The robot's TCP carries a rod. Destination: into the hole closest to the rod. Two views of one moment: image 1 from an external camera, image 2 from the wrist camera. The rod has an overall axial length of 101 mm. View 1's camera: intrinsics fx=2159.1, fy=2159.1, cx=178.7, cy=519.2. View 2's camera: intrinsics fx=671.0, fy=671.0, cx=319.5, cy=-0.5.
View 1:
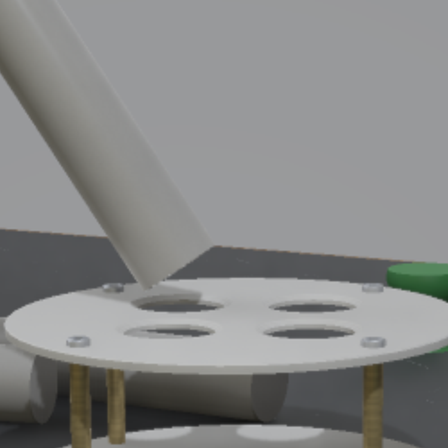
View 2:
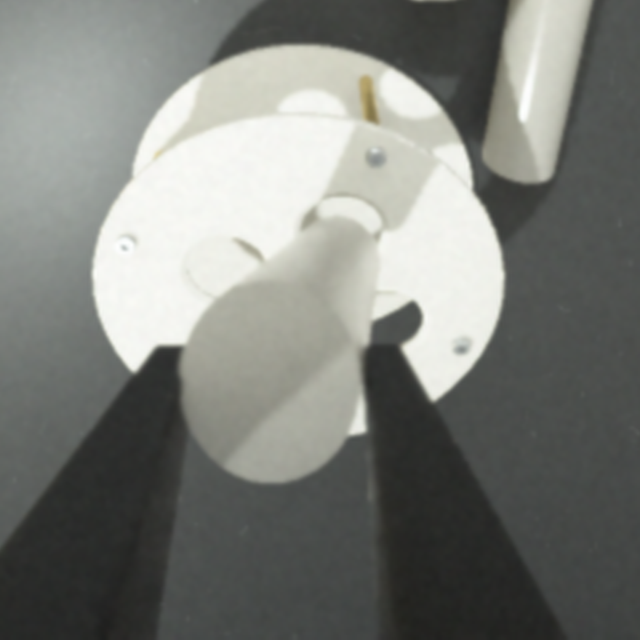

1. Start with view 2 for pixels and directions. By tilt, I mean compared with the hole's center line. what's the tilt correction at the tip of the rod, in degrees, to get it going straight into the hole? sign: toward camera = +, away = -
+34°
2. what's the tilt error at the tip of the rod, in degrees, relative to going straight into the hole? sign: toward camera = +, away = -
-34°
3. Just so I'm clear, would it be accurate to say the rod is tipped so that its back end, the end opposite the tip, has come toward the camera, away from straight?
Yes
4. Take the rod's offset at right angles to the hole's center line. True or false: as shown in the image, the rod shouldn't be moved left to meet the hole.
True
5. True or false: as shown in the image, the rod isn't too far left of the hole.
False
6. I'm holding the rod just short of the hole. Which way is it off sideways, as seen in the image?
Left.
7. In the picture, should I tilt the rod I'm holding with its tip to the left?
Yes
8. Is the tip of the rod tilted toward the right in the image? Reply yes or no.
yes
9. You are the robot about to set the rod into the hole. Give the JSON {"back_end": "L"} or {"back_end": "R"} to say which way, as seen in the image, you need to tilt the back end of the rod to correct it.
{"back_end": "R"}
